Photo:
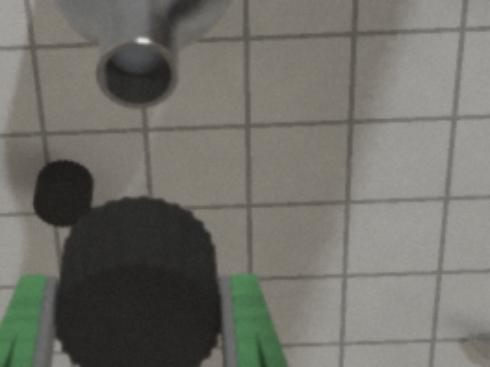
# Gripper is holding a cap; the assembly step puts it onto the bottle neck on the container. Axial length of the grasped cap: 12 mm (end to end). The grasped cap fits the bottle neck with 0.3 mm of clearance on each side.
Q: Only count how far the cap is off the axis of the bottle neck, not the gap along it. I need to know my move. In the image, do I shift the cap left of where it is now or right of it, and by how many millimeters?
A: Left of it, 1 mm
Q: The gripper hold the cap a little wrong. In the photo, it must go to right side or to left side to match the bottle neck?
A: Left side
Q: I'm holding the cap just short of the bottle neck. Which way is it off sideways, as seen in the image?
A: Right.
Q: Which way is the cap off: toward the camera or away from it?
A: Away from the camera, 1 mm.
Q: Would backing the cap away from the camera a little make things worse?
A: Yes
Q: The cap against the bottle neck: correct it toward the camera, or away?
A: toward the camera
